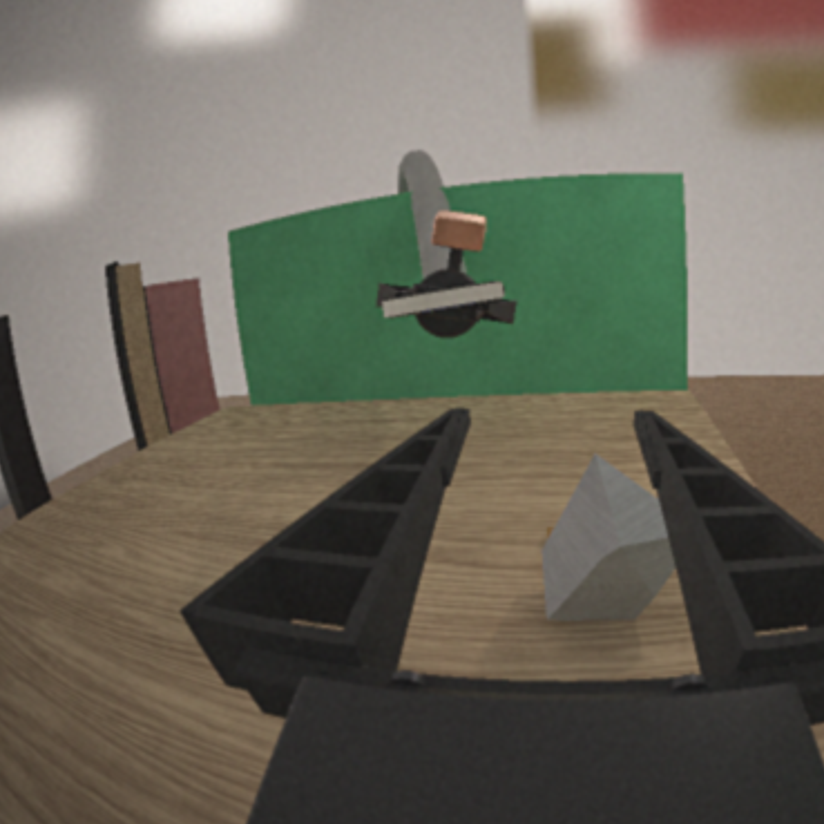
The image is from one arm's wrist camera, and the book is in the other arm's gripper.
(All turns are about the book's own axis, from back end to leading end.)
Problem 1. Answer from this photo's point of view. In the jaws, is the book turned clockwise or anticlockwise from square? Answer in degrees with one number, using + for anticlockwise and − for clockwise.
17
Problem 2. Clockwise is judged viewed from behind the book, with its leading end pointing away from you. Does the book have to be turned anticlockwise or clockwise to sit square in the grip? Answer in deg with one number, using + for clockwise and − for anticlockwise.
-17
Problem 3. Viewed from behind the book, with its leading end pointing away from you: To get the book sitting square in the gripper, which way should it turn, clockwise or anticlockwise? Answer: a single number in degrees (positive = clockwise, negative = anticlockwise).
-17
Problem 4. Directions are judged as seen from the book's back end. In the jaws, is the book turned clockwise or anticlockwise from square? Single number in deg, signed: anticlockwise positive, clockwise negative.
-17
